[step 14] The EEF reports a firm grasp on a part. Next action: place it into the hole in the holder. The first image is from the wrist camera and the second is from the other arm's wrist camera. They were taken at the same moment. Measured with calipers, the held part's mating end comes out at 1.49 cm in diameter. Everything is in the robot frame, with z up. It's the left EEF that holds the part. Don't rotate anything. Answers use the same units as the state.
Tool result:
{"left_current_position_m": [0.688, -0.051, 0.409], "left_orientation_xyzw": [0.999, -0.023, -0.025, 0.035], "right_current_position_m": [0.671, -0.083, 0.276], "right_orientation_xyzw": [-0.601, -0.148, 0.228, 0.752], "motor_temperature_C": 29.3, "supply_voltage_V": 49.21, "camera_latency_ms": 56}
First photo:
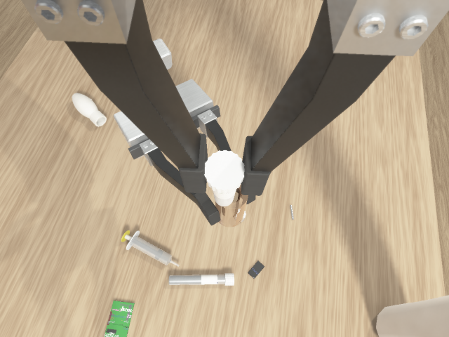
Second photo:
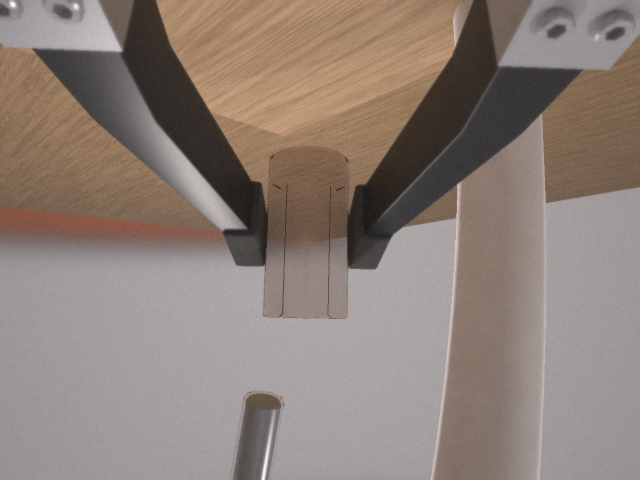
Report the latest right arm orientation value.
[-0.601, -0.148, 0.228, 0.752]
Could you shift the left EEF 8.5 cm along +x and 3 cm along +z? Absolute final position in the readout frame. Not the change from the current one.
[0.773, -0.051, 0.439]
